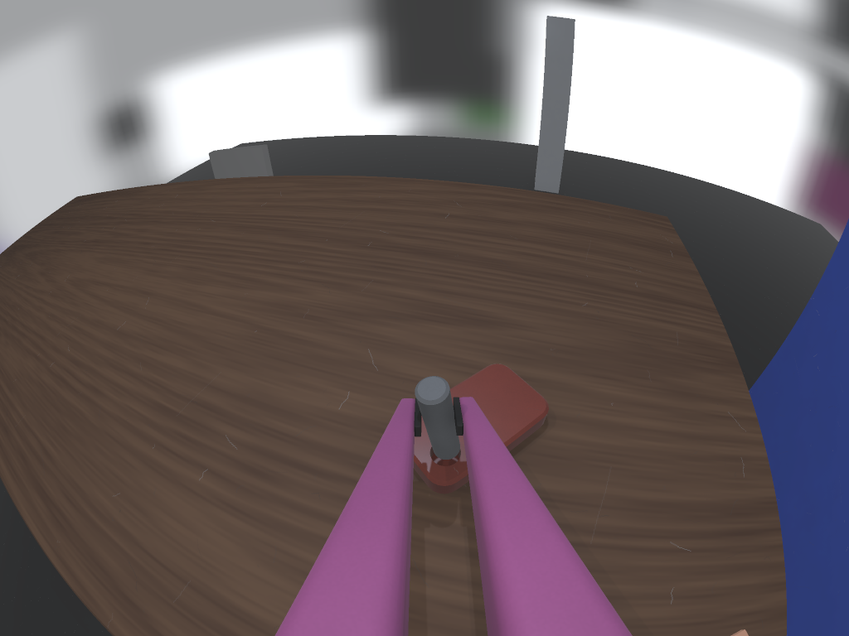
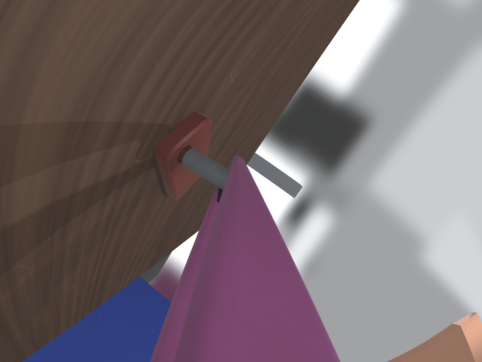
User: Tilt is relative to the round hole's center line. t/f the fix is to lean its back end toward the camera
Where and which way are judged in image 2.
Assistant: false
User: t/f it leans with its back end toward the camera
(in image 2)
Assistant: true
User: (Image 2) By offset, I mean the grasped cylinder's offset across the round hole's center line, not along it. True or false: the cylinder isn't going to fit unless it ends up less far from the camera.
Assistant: True
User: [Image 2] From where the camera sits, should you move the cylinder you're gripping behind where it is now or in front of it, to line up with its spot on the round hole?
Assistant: In front
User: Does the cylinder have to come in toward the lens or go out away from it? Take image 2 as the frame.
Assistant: in
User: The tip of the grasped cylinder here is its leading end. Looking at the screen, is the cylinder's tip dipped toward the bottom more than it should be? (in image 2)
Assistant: Yes
